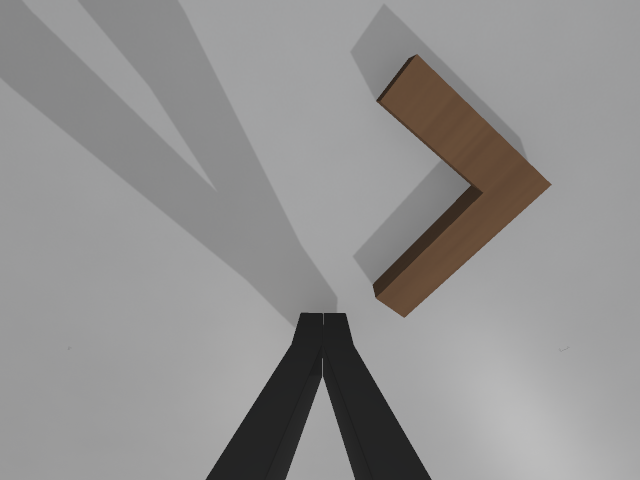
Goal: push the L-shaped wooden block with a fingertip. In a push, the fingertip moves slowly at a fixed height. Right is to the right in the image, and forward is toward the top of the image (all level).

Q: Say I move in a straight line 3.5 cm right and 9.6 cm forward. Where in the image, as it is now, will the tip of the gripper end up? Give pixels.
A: (435, 93)

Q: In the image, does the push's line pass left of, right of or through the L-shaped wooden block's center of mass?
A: Left of it

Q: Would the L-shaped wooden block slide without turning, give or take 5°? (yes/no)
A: no

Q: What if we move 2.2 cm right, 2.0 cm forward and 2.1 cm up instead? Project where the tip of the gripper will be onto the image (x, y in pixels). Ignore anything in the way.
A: (383, 325)

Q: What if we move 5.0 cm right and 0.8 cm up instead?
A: (442, 343)
